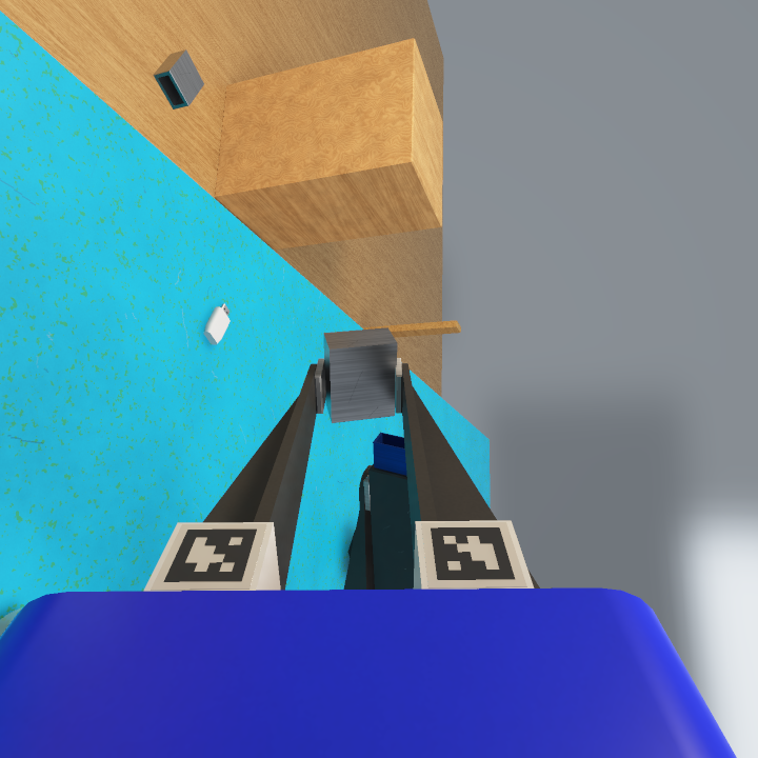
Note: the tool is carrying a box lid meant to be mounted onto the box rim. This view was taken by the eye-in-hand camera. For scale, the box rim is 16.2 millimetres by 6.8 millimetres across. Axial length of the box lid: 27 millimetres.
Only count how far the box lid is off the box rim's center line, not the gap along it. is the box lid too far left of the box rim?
yes
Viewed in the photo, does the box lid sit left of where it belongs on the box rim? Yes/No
Yes
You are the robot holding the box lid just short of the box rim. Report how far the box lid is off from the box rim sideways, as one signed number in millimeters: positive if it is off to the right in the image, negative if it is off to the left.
-12.7 mm
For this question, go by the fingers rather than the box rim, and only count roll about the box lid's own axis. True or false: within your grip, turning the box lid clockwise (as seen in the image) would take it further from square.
False
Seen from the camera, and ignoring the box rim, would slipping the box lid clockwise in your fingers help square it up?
Yes
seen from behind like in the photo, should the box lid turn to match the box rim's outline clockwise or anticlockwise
clockwise
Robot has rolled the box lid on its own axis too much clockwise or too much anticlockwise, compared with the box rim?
anticlockwise
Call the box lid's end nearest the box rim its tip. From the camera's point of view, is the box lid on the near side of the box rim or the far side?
The near side.
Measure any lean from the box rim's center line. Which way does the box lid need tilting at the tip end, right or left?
Right
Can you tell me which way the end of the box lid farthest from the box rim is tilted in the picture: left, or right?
Right
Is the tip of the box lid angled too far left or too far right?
Too far left
